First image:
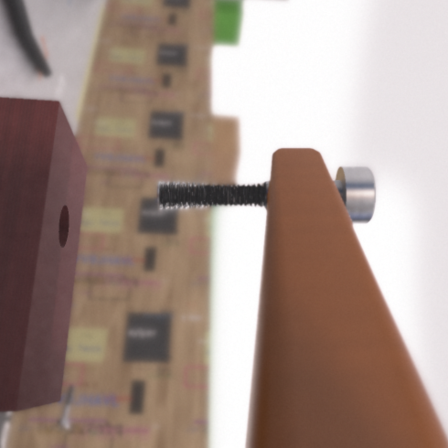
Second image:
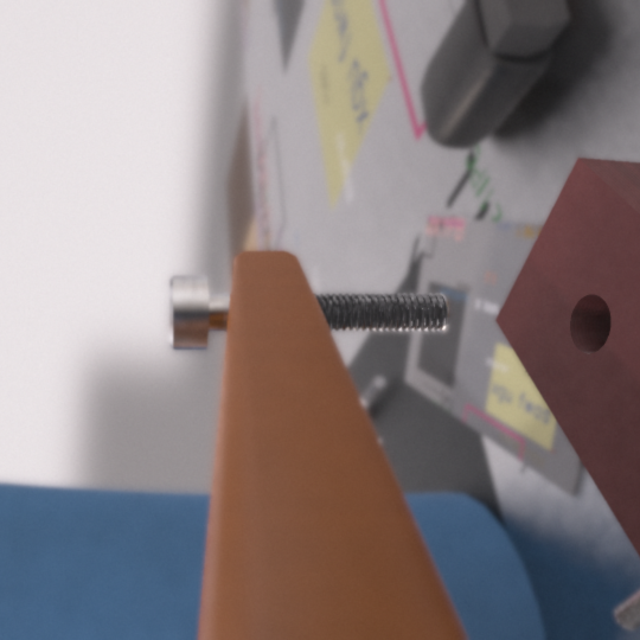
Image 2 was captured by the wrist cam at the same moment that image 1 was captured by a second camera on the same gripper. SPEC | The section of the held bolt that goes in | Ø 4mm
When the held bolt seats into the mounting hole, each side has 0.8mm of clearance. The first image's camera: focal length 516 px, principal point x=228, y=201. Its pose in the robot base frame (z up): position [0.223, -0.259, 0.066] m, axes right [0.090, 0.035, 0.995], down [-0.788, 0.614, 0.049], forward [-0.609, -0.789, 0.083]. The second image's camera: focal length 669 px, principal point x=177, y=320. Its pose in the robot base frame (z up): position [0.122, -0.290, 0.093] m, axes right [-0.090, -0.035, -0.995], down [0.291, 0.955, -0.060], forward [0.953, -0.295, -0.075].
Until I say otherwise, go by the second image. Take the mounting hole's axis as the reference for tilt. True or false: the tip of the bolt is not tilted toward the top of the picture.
False

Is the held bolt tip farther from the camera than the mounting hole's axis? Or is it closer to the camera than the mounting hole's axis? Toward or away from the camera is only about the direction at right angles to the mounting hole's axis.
farther

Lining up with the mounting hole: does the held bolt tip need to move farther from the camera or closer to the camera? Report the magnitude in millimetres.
closer, 5 mm

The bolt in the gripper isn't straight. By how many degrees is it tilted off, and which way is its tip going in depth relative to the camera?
4°, tip toward the camera
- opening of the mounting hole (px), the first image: x=64, y=226
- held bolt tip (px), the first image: x=158, y=195
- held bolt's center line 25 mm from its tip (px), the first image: x=353, y=195
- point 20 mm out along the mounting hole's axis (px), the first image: x=218, y=233
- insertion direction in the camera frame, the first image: [-1.00, -0.05, -0.08]
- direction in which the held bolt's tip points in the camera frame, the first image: [-1.00, 0.00, 0.00]
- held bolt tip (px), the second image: x=442, y=312
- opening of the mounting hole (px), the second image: x=589, y=323
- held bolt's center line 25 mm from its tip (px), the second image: x=190, y=312
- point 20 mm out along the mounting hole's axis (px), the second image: x=381, y=310
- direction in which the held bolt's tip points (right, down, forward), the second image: [1.00, 0.00, 0.00]
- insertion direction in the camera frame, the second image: [1.00, 0.06, 0.08]
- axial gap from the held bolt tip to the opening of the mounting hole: 12 mm
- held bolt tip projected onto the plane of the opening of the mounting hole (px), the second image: x=557, y=319
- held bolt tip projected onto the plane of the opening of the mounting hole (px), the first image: x=63, y=190
